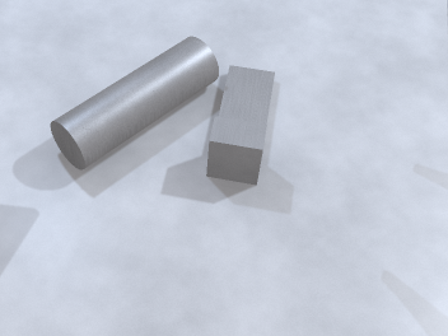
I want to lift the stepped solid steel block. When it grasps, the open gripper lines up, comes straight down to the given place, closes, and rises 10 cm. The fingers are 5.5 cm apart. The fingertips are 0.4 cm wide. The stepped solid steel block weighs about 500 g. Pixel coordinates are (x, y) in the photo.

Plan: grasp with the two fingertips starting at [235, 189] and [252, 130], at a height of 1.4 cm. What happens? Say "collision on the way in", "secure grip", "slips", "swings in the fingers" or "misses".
secure grip
